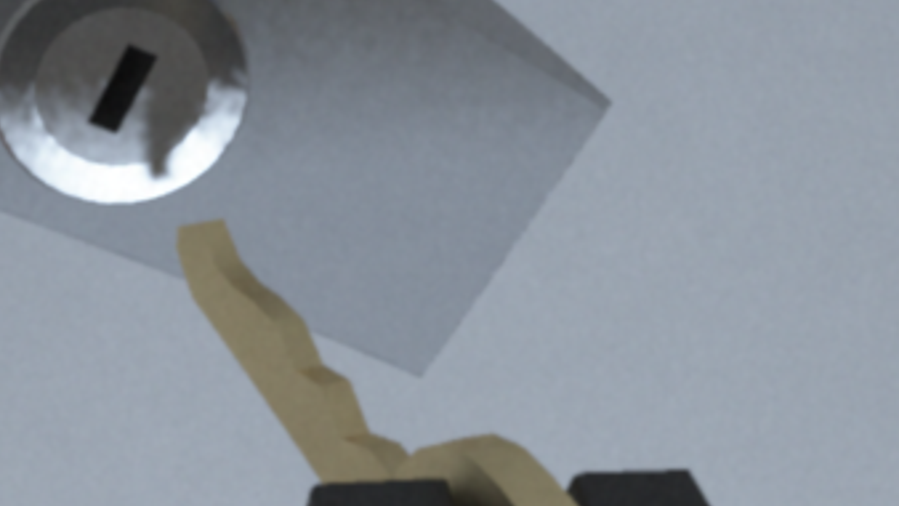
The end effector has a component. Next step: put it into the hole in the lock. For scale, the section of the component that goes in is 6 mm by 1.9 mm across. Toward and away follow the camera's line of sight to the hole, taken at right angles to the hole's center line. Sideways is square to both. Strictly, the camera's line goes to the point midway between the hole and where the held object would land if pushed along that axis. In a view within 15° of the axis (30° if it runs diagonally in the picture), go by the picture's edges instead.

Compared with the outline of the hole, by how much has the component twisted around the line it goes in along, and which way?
Anticlockwise, 27°.
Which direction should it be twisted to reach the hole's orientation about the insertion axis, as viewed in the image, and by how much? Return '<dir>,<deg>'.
clockwise,27
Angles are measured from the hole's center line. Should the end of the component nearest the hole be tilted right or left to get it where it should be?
right
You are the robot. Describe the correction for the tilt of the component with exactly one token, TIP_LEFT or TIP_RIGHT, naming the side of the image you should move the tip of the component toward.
TIP_RIGHT
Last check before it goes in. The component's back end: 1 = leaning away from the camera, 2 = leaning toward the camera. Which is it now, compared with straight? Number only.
1
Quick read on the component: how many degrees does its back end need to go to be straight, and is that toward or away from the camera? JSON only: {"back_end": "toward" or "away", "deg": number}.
{"back_end": "toward", "deg": 10}
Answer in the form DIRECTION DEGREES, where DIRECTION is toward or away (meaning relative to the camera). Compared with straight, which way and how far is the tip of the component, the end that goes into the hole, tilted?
toward 10
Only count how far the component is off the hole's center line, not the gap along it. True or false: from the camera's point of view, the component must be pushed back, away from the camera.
False
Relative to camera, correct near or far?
Near
